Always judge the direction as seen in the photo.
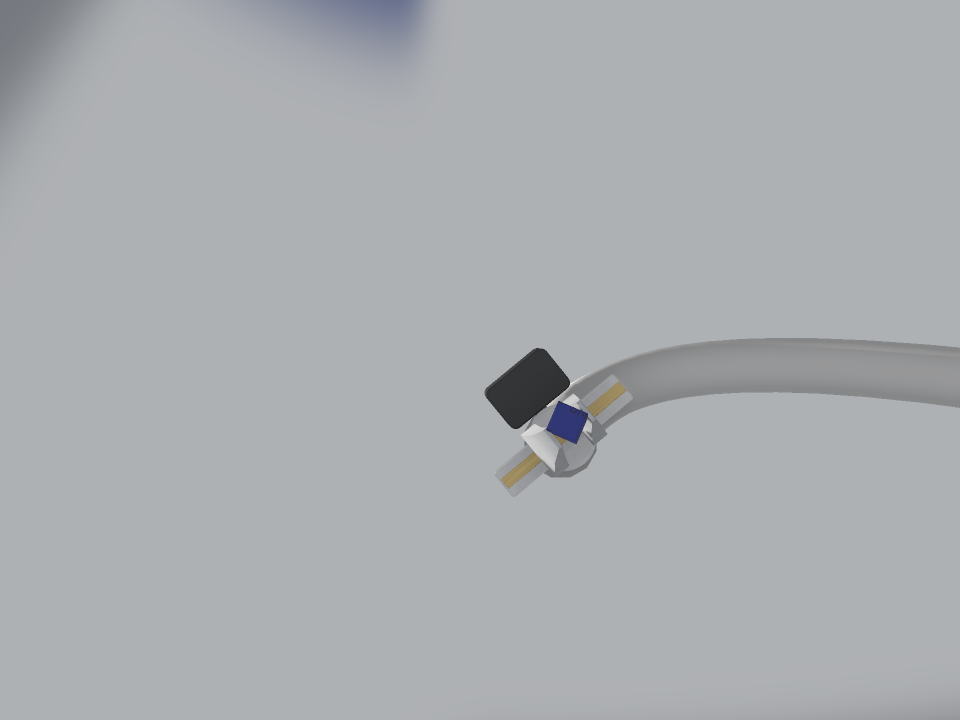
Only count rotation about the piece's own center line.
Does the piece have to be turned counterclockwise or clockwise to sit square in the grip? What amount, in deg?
27° clockwise
